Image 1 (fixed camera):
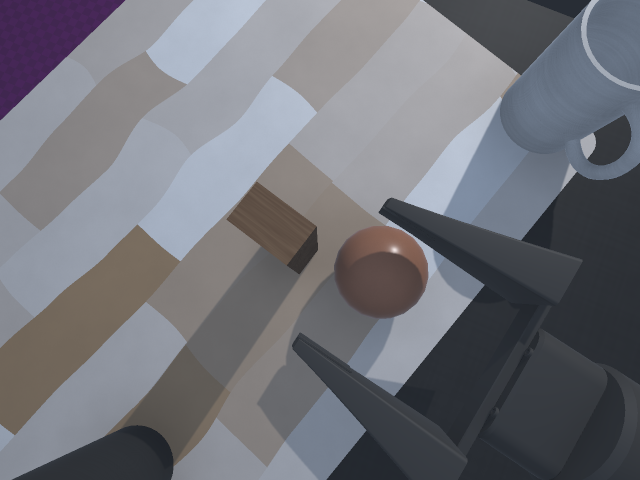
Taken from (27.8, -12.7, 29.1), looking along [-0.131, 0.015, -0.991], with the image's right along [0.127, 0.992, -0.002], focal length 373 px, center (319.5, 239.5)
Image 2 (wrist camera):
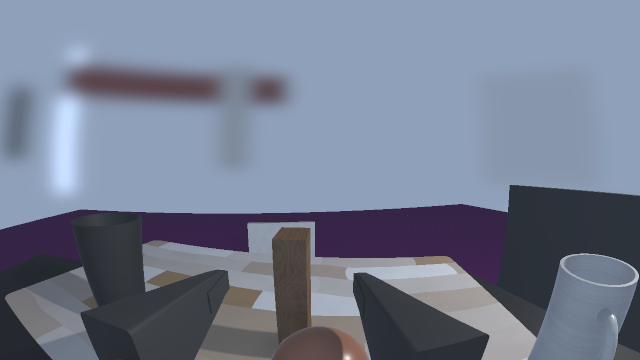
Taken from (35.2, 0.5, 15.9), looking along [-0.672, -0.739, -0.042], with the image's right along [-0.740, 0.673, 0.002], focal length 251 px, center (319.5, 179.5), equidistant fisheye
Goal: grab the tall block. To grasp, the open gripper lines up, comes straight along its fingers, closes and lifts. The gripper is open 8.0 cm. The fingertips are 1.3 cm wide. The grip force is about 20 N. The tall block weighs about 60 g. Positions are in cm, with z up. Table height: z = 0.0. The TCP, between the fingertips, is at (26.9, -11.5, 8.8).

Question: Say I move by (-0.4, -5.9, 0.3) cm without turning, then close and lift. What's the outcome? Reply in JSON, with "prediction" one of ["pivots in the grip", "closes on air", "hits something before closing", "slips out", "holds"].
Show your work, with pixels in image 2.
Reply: Open fingertips: (207, 250) and (300, 254)
Their height above the table: 9.1 cm
Way in: a finger hits the tall block at (306, 258).
Answer: {"prediction": "hits something before closing"}
